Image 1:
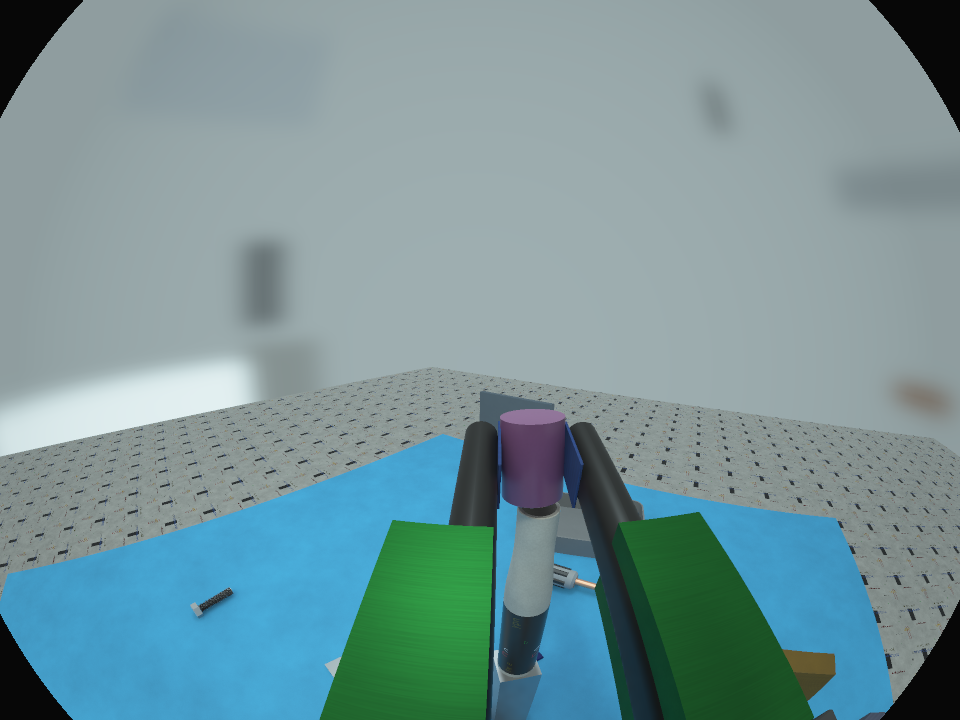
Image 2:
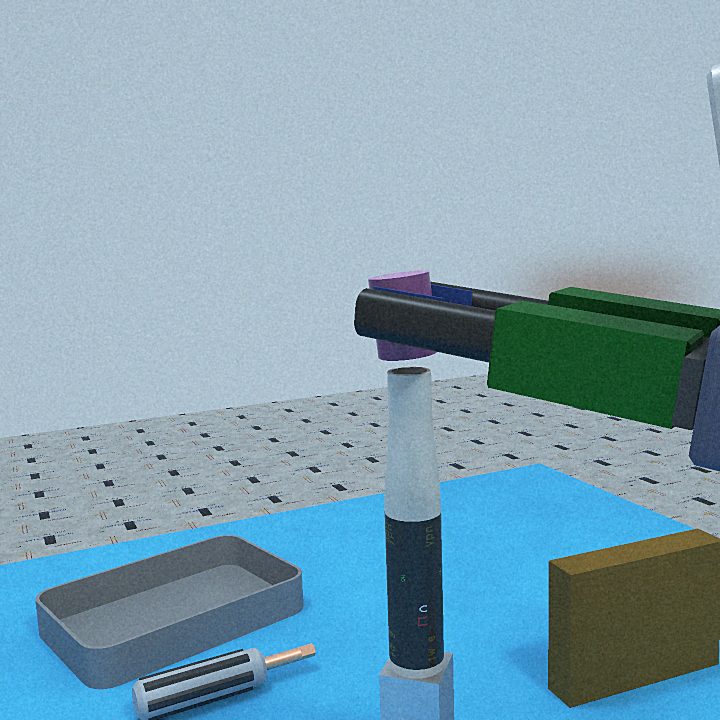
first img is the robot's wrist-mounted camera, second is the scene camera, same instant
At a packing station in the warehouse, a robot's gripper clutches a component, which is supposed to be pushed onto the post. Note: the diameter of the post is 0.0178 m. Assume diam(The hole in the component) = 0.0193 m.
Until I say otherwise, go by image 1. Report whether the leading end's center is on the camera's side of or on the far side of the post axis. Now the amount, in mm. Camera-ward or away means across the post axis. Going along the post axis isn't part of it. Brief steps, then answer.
Image 1: leading end at x=532, y=493, post at x=539, y=506
Image 2: leading end at x=408, y=354, post at x=409, y=370
Let g be the gap along the axis, d the offset away from image 1's camera, and s the offset to the right in image 1
s ≈ -3.2 mm
In image 1 it looks 4.8 mm out along the axis: 0.83 g + 0.55 d + 0.01 s = 4.8
In image 2 it looks -0.1 mm across the axis (right is positive): -0.79 d + 0.61 s = -0.1
Solving: g = 7.4 mm, d = -2.3 mm
Final answer: Camera's side, 2.3 mm
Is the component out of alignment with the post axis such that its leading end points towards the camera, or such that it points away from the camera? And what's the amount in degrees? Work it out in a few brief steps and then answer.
Leading end at x=532, y=493
30 mm back along its center line: x=532, y=421
If it were straight, that would be at x=537, y=422
The difference has a component of 2.0 px away from the camera
At about 0.9 px/mm, that's 2.0 / 0.9 = 2.2 mm
Its upper end leans asin(2.2 / 30) = 4° that way, so its leading end points towards the camera
Final answer: Towards, 4 deg
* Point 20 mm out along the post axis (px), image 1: x=543, y=463
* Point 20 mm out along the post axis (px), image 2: x=407, y=321
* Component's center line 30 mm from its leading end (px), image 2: x=399, y=279
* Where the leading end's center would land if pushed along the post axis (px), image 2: x=408, y=372
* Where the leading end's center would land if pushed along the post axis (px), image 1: x=530, y=508
